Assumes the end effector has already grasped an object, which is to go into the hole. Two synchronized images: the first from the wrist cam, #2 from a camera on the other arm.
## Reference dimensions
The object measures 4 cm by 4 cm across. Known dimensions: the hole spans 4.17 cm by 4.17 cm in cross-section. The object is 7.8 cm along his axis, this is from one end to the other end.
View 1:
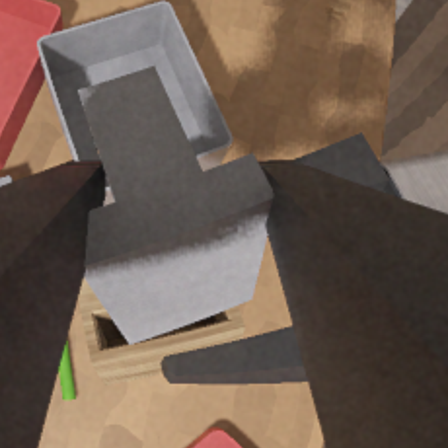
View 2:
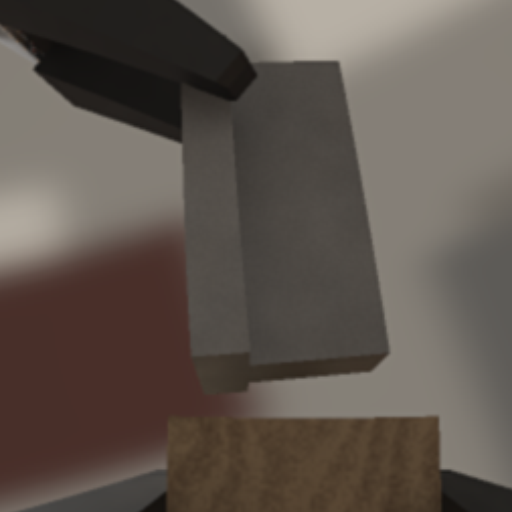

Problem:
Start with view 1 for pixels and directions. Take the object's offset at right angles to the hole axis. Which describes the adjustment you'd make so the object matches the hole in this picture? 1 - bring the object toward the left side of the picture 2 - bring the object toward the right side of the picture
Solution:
1
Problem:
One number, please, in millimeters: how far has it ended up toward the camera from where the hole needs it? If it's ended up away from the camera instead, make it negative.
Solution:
+2.0 mm
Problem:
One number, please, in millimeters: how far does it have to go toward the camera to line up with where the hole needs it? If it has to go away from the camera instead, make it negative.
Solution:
-2.0 mm
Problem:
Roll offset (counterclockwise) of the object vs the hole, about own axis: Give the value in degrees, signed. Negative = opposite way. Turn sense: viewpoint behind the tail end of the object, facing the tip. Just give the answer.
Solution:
5.9
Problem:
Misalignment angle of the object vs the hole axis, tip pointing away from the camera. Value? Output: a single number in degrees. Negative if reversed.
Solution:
6.8
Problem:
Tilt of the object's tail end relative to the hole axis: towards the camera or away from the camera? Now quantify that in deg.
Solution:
towards, 6.8°
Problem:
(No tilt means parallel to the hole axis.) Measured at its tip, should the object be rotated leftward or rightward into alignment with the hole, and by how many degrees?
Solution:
Leftward, 2.3°
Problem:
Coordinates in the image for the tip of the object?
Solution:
[168, 267]
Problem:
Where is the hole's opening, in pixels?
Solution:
[150, 279]
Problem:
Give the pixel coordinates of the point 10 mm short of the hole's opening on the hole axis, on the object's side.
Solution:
[148, 266]
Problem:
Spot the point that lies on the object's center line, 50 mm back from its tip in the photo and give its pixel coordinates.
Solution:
[155, 205]
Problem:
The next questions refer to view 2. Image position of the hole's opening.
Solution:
[303, 426]
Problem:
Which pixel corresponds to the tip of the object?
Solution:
[291, 371]
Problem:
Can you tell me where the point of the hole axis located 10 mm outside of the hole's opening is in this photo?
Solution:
[303, 382]
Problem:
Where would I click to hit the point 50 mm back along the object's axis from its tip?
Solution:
[269, 171]
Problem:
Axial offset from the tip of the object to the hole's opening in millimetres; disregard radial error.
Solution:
11.6 mm
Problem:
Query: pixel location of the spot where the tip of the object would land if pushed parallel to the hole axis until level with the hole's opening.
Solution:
[290, 424]
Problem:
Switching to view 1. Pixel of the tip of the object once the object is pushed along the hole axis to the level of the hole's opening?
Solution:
[170, 281]
